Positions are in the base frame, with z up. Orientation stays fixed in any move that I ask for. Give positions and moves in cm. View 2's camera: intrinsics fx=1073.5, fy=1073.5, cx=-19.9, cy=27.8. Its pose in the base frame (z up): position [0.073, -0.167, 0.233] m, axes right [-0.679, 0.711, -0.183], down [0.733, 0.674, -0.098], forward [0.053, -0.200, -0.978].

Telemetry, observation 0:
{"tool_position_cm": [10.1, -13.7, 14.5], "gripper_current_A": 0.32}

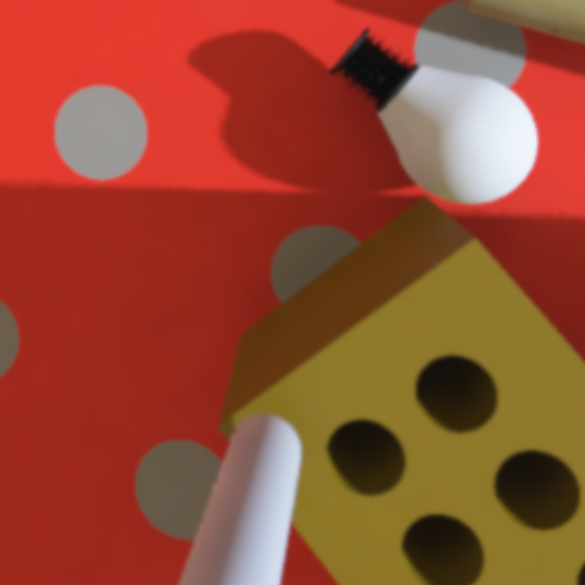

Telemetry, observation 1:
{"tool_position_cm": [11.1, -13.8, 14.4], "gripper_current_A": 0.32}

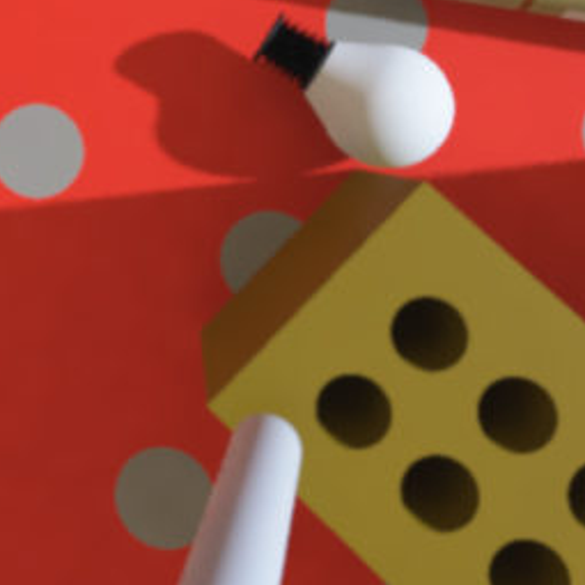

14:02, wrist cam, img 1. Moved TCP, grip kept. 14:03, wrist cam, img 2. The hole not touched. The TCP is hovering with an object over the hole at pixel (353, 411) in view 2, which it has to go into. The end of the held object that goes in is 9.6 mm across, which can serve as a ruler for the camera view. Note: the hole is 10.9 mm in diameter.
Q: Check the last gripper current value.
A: 0.32 A
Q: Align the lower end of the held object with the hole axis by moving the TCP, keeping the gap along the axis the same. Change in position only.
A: [-1.2, 0.6, 0.0]
